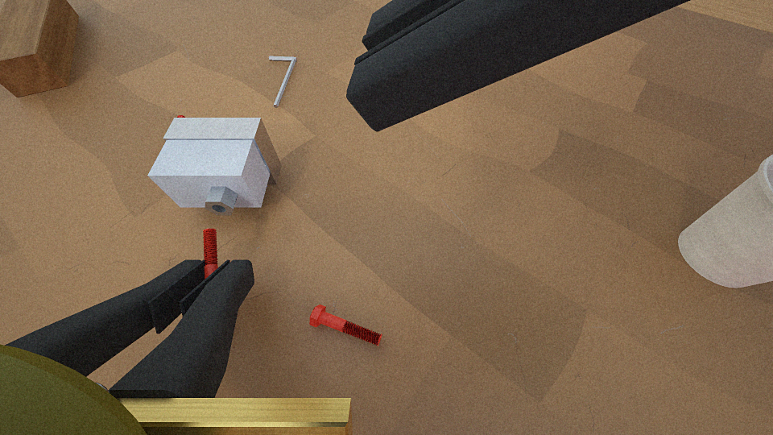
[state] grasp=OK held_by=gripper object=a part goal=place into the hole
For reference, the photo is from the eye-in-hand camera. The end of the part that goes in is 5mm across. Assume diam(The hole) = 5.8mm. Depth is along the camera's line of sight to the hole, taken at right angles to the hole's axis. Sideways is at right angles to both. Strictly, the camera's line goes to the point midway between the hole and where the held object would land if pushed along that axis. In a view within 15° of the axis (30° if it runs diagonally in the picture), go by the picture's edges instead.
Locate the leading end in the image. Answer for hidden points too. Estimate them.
x=209, y=230
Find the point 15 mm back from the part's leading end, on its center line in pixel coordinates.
x=211, y=264
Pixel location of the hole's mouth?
x=218, y=208
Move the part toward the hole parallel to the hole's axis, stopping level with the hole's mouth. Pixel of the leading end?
x=218, y=206
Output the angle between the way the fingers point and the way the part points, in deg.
55°
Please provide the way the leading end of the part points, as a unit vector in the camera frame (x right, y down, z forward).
[-0.22, -0.92, 0.31]
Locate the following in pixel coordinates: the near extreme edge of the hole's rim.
x=220, y=205
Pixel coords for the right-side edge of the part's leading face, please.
x=216, y=230
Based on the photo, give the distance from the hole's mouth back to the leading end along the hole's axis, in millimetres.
11.9 mm
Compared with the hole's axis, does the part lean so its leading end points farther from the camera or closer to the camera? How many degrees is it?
closer, 4°
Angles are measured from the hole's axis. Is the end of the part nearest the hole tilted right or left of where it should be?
left
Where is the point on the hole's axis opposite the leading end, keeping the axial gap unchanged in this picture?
x=210, y=232
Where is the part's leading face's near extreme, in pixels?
x=210, y=228
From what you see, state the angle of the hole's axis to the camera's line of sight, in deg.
61°
